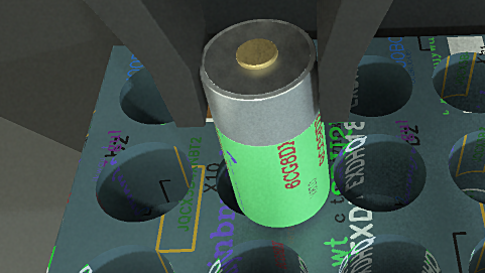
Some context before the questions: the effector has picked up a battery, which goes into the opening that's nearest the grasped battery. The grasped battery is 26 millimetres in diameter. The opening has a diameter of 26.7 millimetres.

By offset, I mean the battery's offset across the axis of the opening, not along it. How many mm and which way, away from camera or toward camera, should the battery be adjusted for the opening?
6.0 mm away from the camera.

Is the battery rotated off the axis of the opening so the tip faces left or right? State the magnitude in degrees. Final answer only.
right, 2 degrees

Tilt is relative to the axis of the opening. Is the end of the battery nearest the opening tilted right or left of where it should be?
right

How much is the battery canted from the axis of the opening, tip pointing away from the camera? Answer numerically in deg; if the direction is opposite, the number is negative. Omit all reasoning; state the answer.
-2

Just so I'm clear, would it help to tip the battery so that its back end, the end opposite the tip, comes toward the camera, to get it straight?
Yes
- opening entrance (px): (262, 175)
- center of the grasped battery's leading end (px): (283, 186)
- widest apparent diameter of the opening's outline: 95 px
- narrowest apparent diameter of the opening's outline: 78 px
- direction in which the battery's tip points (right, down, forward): [0.04, 0.70, 0.71]
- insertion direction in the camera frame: [-0.01, 0.68, 0.73]
